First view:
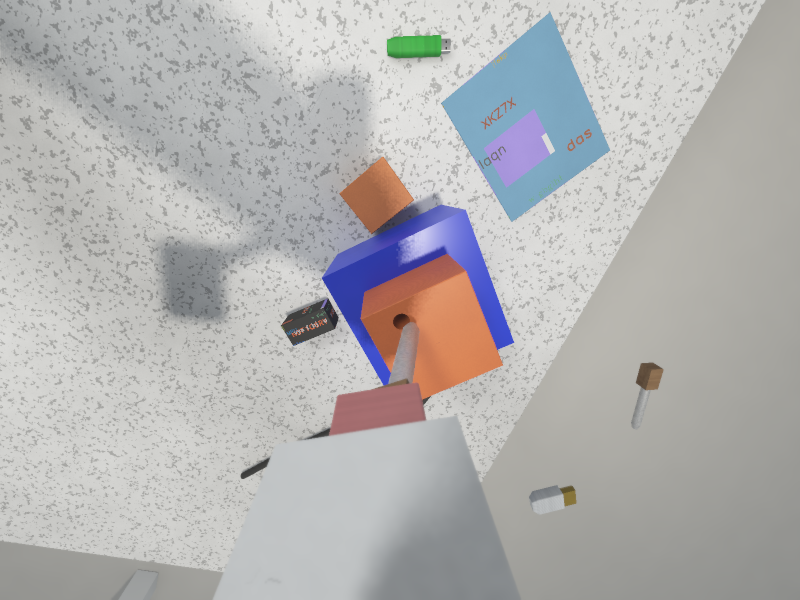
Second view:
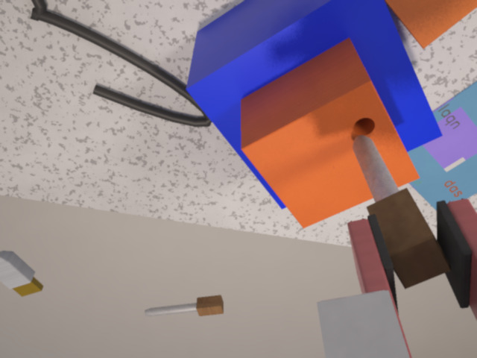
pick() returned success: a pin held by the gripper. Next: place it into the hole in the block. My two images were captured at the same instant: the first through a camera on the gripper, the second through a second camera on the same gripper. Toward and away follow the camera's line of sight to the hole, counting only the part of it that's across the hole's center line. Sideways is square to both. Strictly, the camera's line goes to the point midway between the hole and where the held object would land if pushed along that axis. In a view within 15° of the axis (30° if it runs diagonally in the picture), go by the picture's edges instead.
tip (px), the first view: [412, 326]
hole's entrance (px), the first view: [401, 321]
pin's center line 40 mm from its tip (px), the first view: [402, 372]
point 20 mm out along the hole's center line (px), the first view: [404, 339]
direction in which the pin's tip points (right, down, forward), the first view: [0.13, -0.35, 0.93]
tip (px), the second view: [360, 141]
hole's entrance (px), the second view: [364, 126]
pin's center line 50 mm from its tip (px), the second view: [390, 203]
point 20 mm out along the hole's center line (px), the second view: [375, 155]
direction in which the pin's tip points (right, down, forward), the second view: [0.05, -0.47, 0.88]
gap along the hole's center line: 3 mm
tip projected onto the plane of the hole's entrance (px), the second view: [359, 137]
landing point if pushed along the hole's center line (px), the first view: [411, 324]
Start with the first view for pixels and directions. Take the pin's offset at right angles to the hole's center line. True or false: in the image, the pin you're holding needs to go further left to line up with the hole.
True
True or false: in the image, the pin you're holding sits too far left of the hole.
False
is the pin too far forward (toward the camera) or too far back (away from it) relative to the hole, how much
too far back, 3 mm
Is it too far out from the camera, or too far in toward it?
Too far out from the camera, 3 mm.
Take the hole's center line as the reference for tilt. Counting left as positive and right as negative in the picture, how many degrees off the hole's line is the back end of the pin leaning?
11°
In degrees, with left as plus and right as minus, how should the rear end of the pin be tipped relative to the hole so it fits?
-11°
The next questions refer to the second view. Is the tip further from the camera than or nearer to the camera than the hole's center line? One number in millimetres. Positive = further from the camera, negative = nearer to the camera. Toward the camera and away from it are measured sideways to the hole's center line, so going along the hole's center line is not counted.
+4
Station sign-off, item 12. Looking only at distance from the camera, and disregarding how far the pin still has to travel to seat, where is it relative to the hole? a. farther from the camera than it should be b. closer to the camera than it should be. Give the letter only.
a
